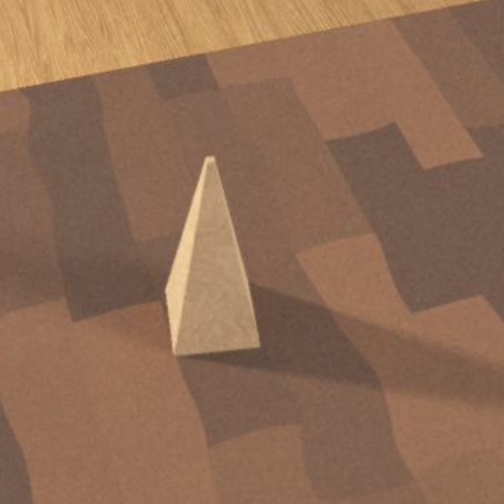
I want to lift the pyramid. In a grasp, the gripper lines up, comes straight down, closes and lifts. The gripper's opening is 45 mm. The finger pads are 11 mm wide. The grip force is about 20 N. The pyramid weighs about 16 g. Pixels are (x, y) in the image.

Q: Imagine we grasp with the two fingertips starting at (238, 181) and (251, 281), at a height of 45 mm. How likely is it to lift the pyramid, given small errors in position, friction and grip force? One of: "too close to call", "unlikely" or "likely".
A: too close to call
